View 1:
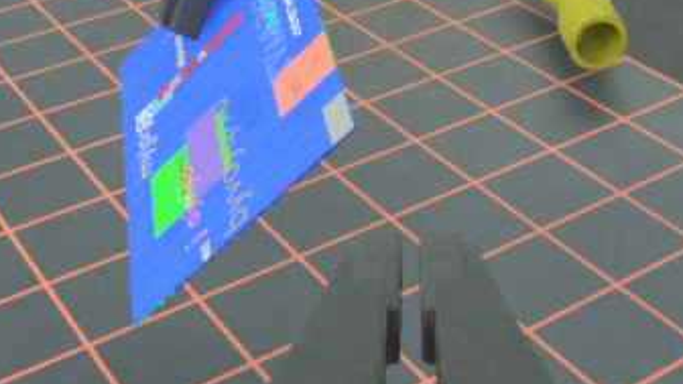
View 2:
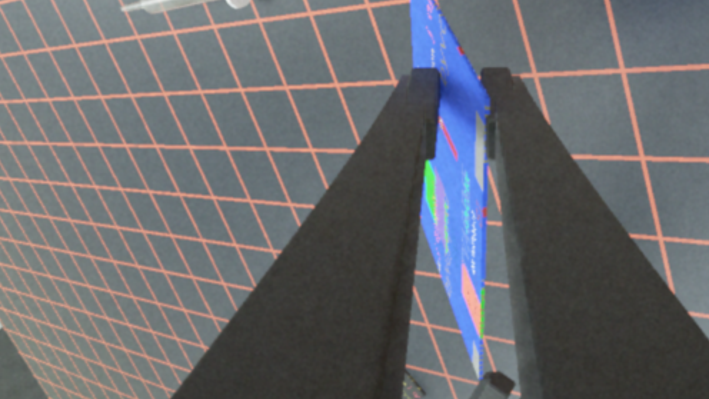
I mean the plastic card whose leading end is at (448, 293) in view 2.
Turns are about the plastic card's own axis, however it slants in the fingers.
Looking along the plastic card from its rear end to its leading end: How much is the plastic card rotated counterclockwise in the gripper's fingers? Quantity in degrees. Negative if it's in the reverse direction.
+17
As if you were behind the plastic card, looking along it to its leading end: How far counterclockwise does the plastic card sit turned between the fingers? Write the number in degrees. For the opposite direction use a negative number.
+17
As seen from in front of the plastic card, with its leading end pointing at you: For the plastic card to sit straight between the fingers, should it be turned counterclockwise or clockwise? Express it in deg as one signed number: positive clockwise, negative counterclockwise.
-17
